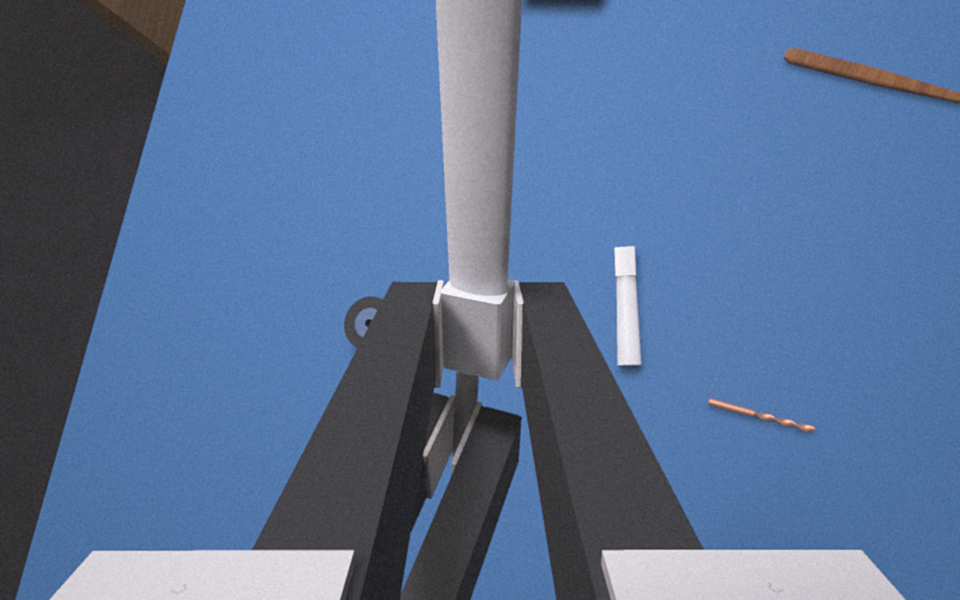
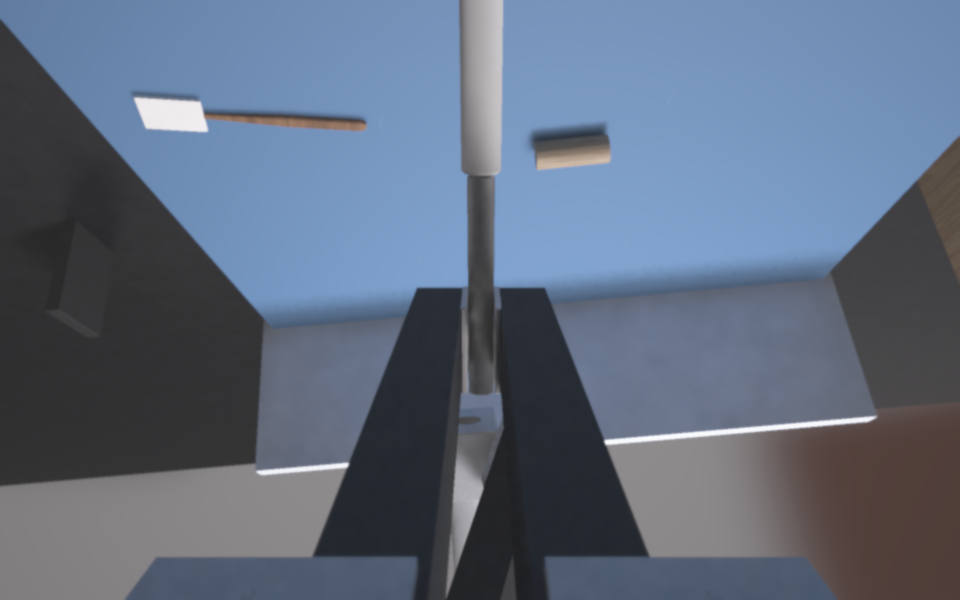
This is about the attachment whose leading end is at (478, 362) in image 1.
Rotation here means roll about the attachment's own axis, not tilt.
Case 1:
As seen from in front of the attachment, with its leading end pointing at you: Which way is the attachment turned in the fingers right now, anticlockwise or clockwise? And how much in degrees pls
21 degrees anticlockwise

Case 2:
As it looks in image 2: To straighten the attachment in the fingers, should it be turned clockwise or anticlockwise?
Clockwise

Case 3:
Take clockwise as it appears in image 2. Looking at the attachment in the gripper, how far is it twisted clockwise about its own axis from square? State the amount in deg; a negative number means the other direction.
-21

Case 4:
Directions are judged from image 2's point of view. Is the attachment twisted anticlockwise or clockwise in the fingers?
Anticlockwise

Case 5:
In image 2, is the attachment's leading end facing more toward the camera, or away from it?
Toward
